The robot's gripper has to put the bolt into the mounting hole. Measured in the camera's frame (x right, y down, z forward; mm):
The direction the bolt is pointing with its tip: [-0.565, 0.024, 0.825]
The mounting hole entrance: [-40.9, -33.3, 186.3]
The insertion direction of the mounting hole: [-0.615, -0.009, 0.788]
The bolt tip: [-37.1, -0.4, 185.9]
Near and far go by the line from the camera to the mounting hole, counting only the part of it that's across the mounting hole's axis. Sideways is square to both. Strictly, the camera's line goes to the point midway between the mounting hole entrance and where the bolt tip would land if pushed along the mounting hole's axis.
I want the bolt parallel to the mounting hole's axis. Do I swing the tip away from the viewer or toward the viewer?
Toward
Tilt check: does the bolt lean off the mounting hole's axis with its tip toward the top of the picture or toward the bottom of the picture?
Down
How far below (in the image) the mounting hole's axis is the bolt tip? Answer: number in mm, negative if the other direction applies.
32.8
